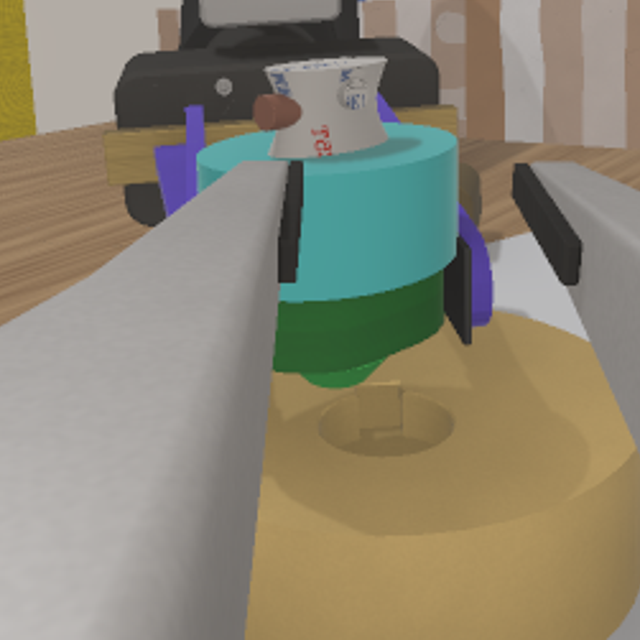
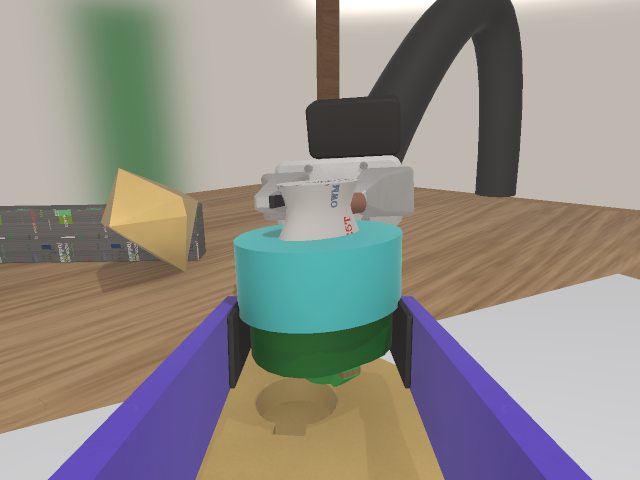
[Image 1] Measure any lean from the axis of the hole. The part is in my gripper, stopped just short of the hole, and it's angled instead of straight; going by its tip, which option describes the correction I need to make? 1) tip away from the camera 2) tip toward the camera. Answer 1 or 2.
2
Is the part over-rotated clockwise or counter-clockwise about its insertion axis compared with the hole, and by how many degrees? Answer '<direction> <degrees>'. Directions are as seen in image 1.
counter-clockwise 37
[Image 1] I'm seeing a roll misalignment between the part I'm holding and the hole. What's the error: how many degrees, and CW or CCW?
37° CCW
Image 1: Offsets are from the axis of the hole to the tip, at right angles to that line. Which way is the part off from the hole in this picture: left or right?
left
